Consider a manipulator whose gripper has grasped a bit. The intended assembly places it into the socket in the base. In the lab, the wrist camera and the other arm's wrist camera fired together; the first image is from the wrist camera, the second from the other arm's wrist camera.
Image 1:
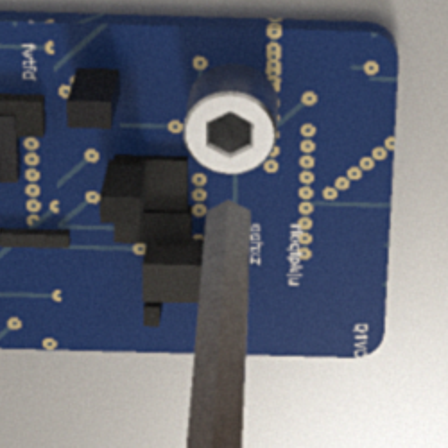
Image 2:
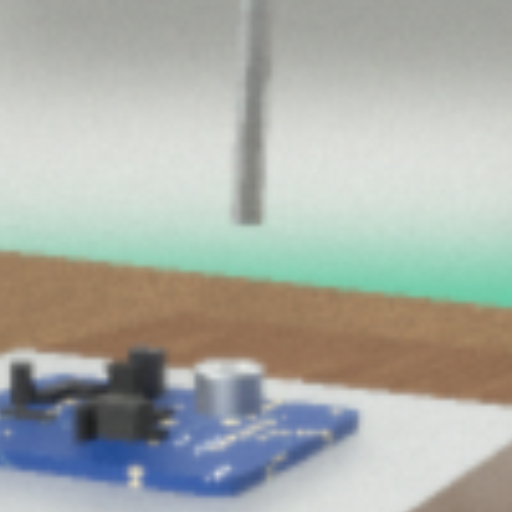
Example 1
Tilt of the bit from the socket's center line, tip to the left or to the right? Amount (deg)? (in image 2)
left, 2.4°
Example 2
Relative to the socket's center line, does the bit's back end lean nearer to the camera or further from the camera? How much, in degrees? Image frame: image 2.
further, 1.2°
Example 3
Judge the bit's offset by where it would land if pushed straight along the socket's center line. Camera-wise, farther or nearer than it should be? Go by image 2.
Farther
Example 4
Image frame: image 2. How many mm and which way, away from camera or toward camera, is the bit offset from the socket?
3.0 mm away from the camera.
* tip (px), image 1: [228, 220]
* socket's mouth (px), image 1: [229, 134]
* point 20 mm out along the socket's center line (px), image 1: [219, 225]
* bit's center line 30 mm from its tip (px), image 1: [218, 393]
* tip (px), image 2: [247, 223]
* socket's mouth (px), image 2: [228, 366]
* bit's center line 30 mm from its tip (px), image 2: [254, 49]
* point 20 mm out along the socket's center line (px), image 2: [228, 254]
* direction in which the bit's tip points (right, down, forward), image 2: [-0.07, 0.98, 0.19]
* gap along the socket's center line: 25.0 mm
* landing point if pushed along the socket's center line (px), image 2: [246, 363]
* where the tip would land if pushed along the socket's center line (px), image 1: [240, 107]
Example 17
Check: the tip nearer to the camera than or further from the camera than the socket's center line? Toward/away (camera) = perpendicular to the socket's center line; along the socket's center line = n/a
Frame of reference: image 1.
nearer
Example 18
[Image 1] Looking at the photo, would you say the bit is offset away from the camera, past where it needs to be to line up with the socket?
No
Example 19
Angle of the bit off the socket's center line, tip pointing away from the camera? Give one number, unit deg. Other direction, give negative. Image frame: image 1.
+2.2
